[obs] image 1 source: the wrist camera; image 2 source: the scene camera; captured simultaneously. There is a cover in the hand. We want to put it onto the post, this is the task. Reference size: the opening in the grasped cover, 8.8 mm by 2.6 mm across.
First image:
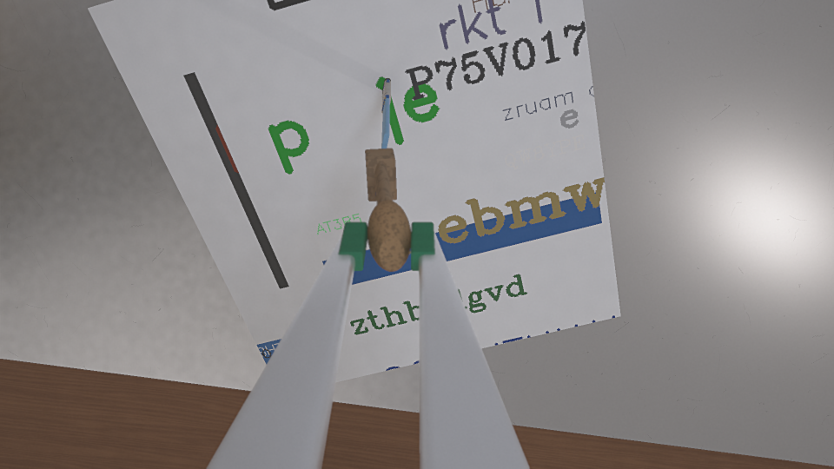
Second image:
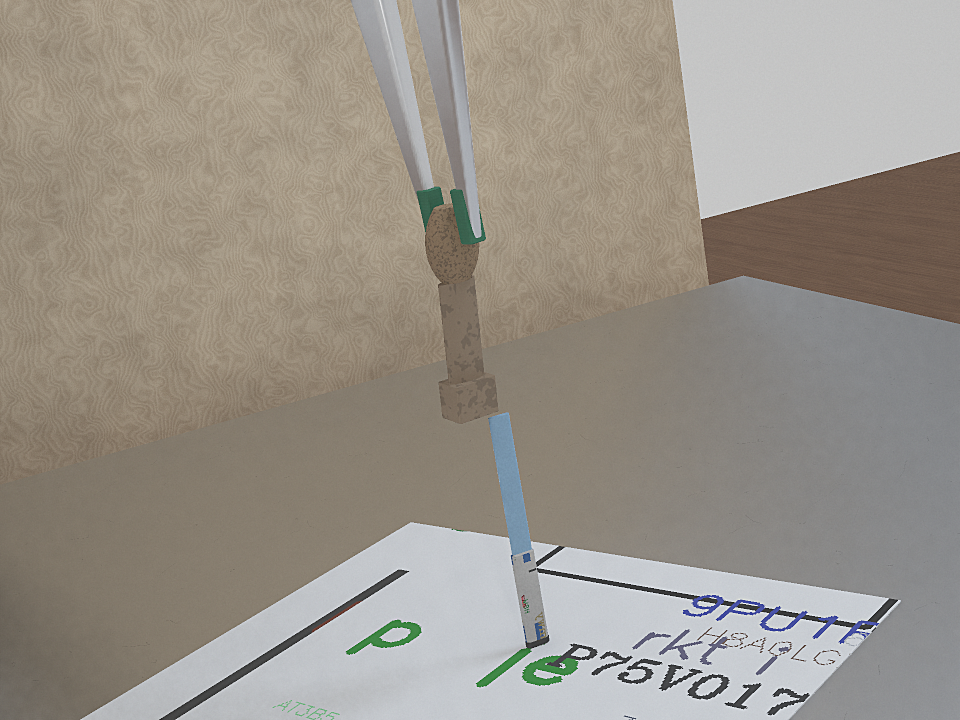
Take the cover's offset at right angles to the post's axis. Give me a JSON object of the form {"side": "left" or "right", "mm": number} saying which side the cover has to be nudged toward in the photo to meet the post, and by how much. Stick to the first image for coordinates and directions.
{"side": "right", "mm": 1.9}
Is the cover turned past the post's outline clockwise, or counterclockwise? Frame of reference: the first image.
counterclockwise
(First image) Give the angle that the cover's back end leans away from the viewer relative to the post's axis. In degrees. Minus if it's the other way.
-2.4
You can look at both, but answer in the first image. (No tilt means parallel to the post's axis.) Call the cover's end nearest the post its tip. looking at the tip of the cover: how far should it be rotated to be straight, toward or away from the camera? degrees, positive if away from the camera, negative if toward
-2.4°
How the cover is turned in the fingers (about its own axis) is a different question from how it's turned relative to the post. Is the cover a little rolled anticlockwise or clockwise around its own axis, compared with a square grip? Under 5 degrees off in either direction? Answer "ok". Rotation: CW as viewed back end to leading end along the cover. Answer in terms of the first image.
ok
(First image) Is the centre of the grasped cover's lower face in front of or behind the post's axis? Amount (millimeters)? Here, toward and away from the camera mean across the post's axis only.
Behind, 11.0 mm
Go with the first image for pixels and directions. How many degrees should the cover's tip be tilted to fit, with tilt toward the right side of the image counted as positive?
3.5°
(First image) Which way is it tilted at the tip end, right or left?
left
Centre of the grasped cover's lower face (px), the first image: (380, 168)
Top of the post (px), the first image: (385, 142)
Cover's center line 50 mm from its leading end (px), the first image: (386, 214)
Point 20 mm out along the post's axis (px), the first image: (385, 158)
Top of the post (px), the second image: (498, 415)
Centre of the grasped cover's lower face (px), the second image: (470, 414)
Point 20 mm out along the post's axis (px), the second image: (489, 366)
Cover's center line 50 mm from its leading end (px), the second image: (457, 287)
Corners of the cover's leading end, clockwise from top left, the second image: (441, 417), (480, 404), (499, 411), (460, 424)
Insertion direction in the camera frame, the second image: [0.17, 0.95, 0.27]
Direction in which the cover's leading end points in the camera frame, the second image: [0.10, 0.95, 0.29]
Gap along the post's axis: 3.6 mm
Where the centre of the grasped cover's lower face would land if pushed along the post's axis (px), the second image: (472, 423)
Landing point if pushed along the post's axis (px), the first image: (380, 165)
